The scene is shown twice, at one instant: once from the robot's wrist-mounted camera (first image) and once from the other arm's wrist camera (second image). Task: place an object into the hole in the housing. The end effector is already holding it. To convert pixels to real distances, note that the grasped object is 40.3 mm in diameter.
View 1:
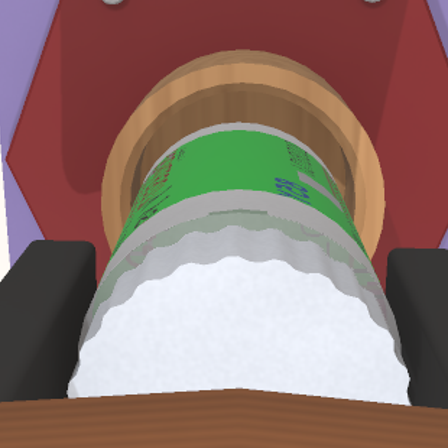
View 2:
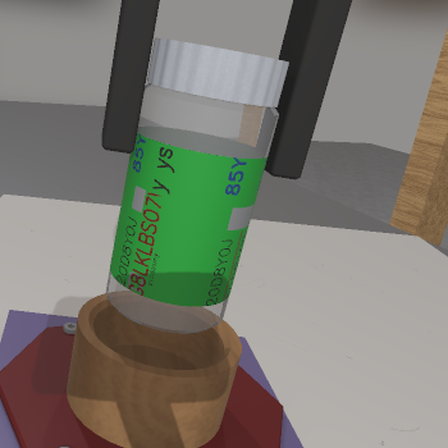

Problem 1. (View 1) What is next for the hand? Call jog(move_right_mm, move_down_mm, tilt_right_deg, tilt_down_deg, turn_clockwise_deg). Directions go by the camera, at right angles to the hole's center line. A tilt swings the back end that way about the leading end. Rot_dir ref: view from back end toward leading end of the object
jog(0.7, -1.1, 0, 0, 0)
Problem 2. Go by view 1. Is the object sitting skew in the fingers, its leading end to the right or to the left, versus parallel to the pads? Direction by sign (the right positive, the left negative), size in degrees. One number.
-1
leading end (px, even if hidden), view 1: (239, 224)
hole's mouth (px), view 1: (243, 206)
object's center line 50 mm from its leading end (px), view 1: (239, 318)
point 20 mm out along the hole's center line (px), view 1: (243, 233)
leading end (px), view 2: (163, 305)
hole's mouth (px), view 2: (159, 328)
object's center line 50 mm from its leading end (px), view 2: (196, 160)
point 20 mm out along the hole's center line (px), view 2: (171, 276)
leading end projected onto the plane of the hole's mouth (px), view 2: (158, 329)
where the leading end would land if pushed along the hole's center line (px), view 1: (239, 211)
